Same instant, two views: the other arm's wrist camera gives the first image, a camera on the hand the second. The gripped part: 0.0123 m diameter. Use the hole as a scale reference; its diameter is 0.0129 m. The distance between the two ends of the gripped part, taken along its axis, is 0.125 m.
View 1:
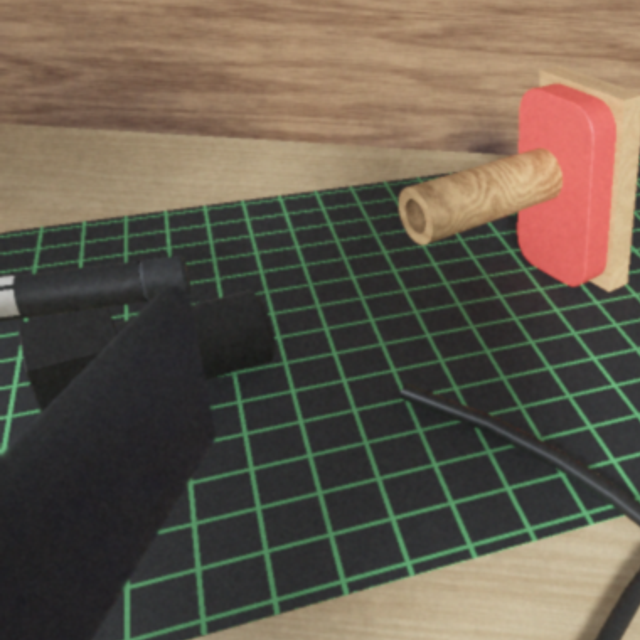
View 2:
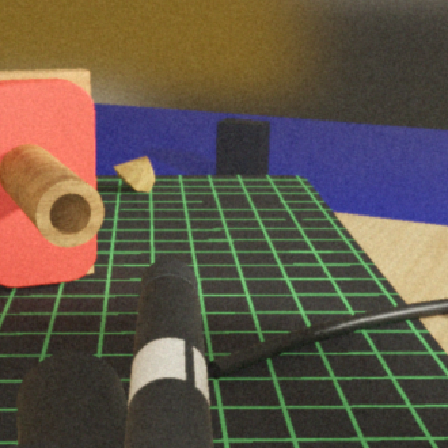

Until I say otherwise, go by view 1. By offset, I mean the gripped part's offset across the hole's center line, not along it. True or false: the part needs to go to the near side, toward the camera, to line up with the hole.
False
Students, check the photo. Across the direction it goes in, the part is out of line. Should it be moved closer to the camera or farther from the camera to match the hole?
Farther
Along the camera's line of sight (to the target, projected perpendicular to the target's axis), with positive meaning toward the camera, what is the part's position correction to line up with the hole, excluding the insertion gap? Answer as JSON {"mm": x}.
{"mm": -3}
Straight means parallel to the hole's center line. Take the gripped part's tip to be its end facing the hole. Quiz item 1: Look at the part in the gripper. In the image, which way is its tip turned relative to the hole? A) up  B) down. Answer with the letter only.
B
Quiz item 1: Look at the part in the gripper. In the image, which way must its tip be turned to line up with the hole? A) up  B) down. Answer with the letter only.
A
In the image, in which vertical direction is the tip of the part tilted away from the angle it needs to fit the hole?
Down
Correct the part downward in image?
Yes
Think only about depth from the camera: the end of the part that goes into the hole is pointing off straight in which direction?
Toward the camera
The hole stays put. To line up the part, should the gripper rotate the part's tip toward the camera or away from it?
Rotate the tip 18° away from the camera.
